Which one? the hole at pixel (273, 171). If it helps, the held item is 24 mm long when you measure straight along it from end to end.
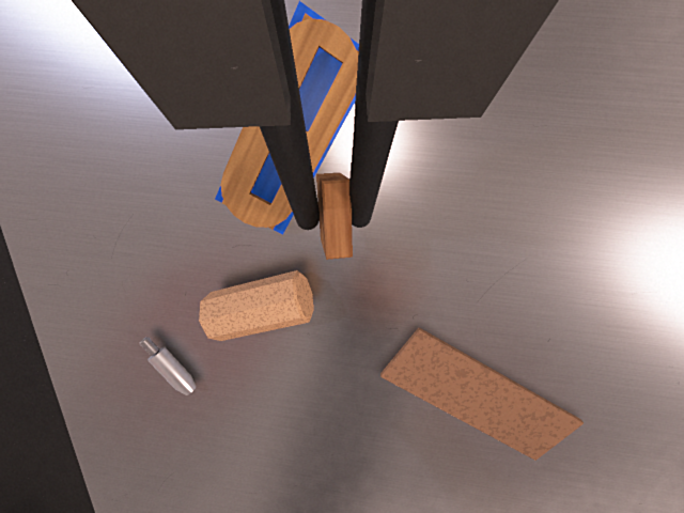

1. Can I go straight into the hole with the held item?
Not yet. Tilt the held item's back end 7° to the left and 4° toward the bottom of the picture, pivoting on its leading end. Twist it 33° clockwise, as seen from its back end. Shift the held item 22.8 mm to the left and 12.0 mm toward the top of the picture. Then push it straight in.
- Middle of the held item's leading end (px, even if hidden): [329, 206]
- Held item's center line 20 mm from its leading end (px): [336, 218]
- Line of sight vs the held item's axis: 13°
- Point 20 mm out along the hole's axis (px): [263, 181]
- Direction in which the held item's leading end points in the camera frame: [-0.15, -0.35, 0.92]
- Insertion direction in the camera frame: [-0.02, -0.42, 0.91]
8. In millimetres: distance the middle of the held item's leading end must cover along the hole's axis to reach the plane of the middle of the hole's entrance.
Hard to tell when looking along the axis: roughly 8 to 22 mm. A look from the side would help.
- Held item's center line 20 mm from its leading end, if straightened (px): [329, 222]
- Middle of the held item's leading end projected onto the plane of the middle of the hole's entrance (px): [329, 200]
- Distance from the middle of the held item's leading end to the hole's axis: 25.8 mm
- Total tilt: 8°
